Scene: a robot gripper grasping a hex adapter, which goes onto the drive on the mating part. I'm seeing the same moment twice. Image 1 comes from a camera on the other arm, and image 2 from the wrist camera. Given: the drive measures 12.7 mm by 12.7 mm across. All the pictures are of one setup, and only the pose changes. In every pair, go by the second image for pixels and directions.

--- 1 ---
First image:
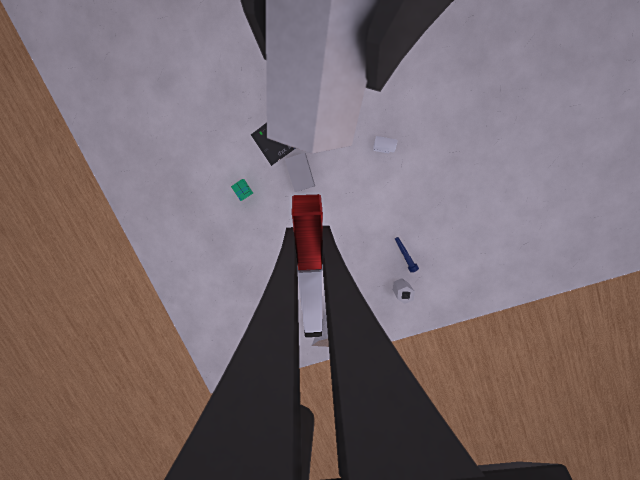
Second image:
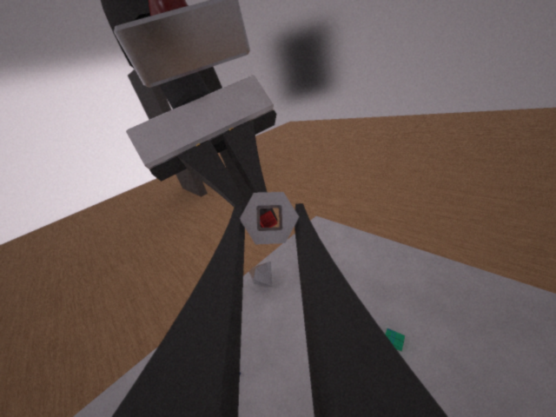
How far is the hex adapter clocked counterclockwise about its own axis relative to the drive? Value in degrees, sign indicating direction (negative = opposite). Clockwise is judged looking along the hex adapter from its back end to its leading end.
-29
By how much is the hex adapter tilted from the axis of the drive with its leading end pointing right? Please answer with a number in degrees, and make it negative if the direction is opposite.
+5
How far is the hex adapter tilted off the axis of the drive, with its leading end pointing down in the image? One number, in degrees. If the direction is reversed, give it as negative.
-8
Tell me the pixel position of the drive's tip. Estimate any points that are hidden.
(267,220)
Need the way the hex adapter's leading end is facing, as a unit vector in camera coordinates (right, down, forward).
[-0.04, 0.04, 1.00]

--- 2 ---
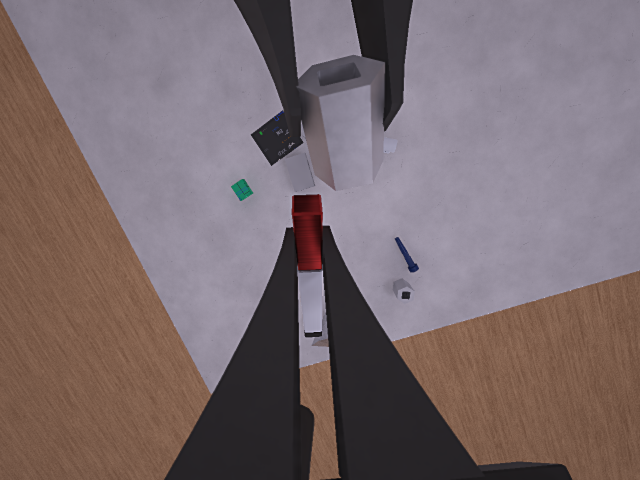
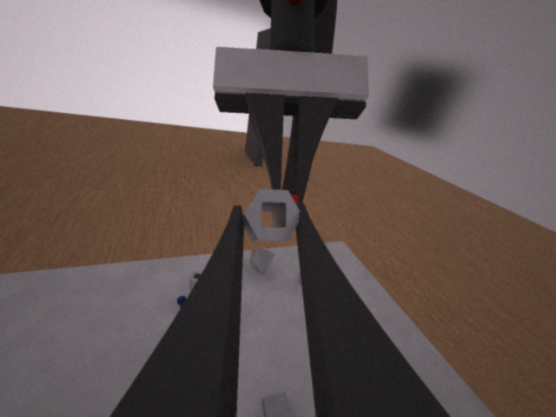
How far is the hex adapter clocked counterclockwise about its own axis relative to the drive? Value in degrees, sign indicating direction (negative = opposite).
+2
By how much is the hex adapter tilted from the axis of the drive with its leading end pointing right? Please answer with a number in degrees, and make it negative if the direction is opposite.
-11
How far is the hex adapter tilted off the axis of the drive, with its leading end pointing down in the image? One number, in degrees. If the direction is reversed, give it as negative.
+1
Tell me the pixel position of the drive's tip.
(290,201)
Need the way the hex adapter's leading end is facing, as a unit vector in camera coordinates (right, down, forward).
[-0.23, 0.15, 0.96]
